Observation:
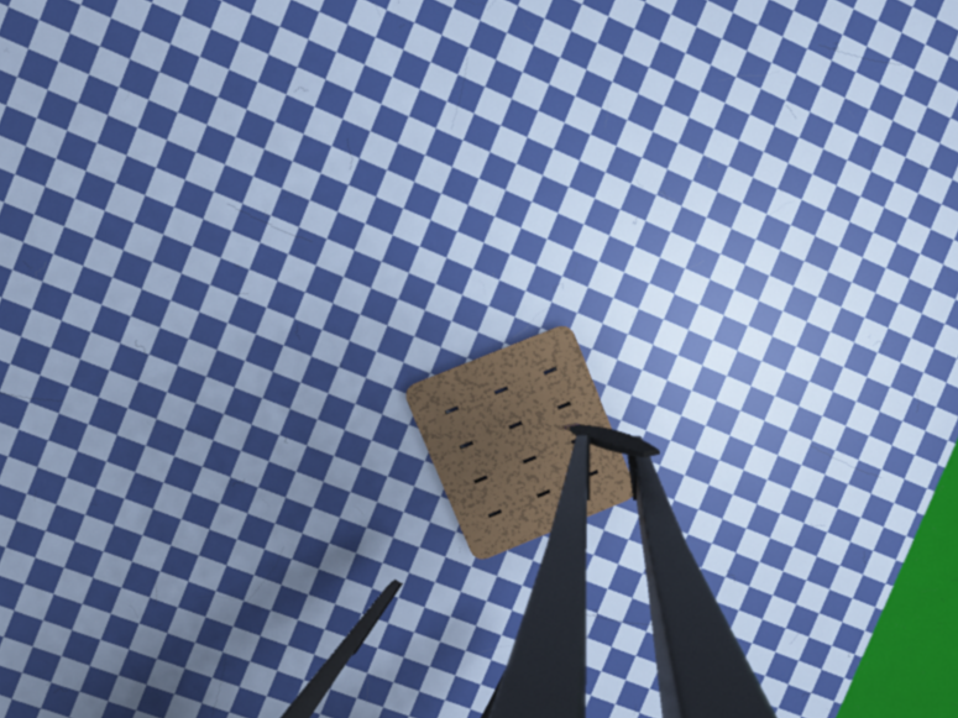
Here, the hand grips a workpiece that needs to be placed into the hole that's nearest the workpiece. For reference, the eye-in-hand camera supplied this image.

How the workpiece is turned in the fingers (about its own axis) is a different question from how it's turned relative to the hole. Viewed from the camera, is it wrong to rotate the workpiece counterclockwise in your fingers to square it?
Yes

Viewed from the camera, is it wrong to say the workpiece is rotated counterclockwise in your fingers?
No

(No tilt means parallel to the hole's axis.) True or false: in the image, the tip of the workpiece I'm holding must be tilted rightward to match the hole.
True

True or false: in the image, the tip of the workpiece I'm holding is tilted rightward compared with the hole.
False

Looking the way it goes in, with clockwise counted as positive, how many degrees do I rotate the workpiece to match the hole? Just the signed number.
-13.0

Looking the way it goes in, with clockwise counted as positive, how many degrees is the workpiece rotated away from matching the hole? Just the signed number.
+13.0

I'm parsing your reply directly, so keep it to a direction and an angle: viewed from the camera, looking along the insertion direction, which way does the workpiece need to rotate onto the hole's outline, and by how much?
counterclockwise 13.0°

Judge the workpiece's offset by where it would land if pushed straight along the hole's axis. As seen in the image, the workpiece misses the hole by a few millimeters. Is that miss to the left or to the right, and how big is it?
To the left, 1.0 mm

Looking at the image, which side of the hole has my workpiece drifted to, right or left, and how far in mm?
Left, 1.0 mm

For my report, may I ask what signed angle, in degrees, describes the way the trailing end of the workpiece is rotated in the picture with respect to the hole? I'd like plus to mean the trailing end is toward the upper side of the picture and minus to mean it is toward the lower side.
+4.5°
